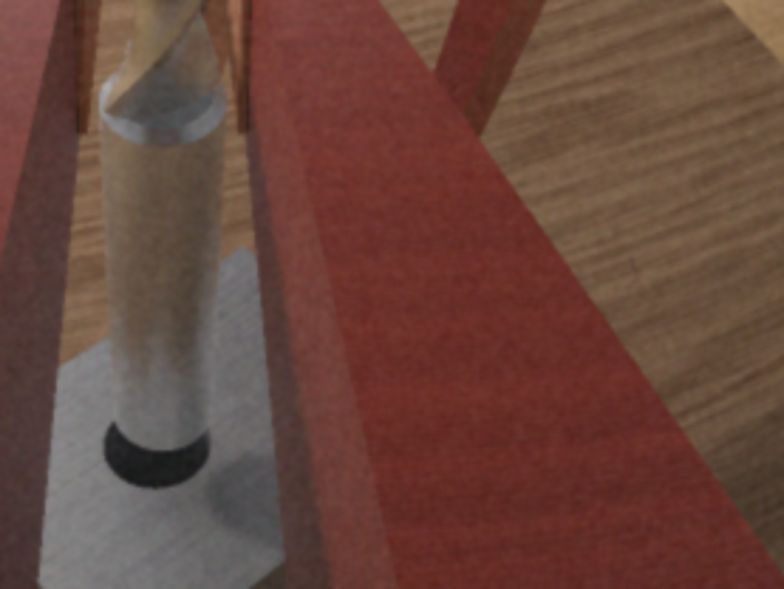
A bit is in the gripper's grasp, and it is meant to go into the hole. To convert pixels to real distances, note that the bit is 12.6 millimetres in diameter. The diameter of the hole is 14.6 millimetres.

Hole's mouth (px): (157, 444)
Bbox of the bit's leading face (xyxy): [123, 383, 202, 446]
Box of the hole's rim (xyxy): [102, 401, 211, 489]
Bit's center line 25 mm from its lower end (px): (162, 306)
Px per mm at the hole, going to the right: 7.5
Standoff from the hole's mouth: 9.9 mm
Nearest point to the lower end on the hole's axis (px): (150, 406)

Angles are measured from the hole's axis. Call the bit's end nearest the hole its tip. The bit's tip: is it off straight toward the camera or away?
Away, by 2°.

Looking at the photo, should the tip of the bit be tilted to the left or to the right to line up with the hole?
To the right.

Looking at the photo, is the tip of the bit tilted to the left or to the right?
To the left.

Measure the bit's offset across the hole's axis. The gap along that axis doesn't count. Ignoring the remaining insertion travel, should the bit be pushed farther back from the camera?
Yes.
